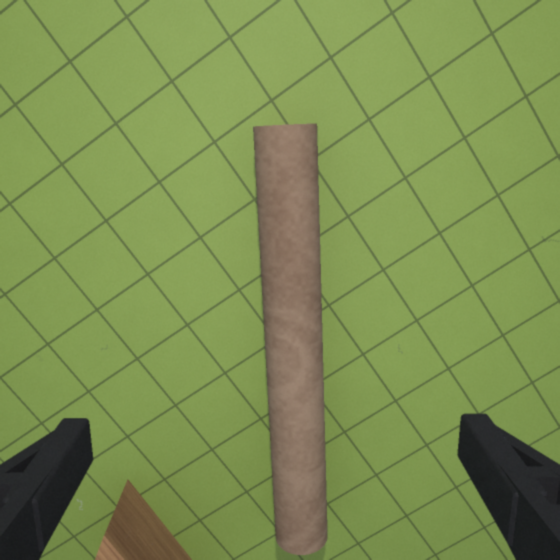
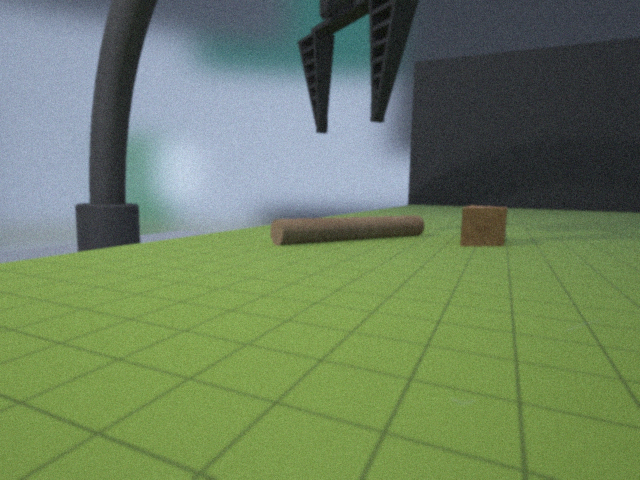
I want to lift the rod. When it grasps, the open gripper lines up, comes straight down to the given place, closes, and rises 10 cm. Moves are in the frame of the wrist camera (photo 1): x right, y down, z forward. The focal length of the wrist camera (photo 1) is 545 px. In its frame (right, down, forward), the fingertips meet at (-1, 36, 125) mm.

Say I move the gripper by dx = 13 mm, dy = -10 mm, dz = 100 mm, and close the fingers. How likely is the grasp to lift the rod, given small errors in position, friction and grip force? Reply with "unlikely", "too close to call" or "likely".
likely
